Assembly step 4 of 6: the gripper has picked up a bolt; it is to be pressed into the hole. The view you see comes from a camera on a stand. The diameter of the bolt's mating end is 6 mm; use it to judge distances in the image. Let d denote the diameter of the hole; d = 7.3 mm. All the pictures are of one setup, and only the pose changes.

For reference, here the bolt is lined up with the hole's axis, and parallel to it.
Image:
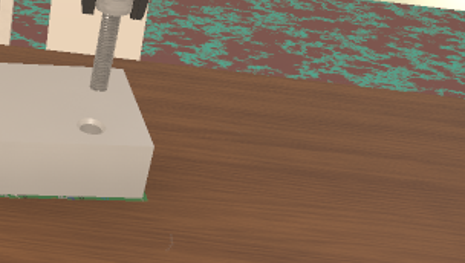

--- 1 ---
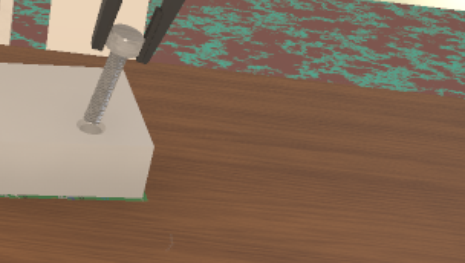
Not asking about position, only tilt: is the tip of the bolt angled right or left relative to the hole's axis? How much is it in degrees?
left, 11°

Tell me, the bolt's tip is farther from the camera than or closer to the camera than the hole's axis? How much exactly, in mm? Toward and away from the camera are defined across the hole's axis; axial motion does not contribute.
farther, 2 mm
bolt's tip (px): (91, 120)
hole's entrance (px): (91, 126)

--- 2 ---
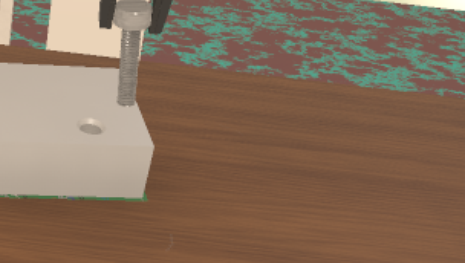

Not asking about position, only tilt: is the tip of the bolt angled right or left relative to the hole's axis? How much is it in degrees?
right, 6°

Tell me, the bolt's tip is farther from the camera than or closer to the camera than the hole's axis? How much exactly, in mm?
closer, 4 mm

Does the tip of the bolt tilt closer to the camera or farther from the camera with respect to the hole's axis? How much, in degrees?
farther, 1°
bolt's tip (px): (126, 102)
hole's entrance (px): (91, 126)

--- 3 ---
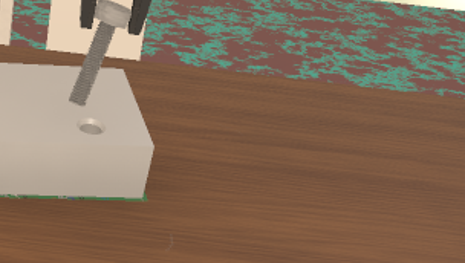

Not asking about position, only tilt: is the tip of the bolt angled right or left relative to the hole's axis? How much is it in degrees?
left, 12°

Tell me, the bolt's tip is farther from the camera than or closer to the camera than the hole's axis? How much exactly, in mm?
closer, 2 mm

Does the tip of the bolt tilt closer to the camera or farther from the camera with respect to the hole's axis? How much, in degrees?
closer, 17°
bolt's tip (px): (76, 102)
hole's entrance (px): (91, 126)
